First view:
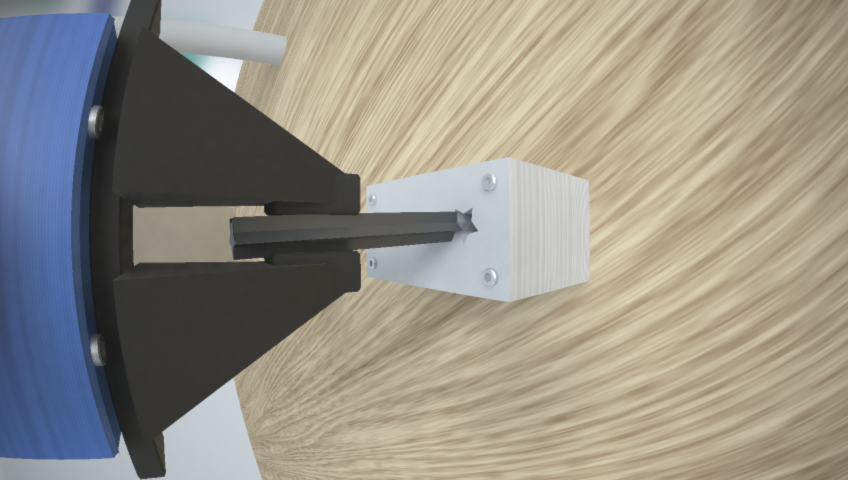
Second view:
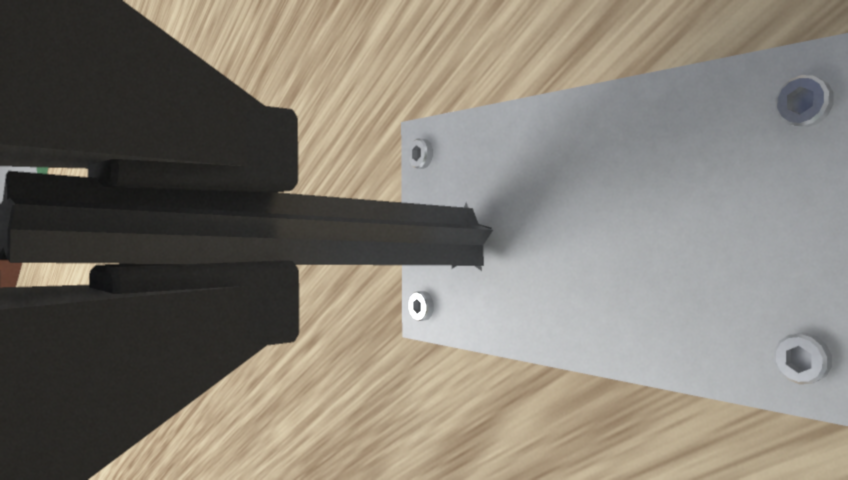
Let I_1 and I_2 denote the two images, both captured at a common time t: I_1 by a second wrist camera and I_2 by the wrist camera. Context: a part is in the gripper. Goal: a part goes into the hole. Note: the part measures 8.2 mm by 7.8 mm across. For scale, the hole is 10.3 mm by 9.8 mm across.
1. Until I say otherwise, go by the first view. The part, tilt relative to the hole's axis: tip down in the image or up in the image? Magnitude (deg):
3° up
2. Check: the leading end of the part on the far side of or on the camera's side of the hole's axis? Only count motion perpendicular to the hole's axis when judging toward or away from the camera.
Far side
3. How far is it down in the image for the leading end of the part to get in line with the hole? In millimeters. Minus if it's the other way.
-0.2
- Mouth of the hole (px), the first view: [463, 224]
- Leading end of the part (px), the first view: [451, 225]
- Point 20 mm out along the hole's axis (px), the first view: [401, 223]
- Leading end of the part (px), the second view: [472, 239]
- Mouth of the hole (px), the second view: [466, 239]
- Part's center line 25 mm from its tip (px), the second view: [313, 233]
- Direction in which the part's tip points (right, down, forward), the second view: [0.77, 0.03, 0.64]
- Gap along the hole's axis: 1.5 mm
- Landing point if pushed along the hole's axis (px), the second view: [480, 239]
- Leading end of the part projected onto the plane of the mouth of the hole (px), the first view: [455, 225]
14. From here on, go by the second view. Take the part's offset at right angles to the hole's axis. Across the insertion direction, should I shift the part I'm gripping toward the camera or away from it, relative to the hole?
I should shift it away from the camera.
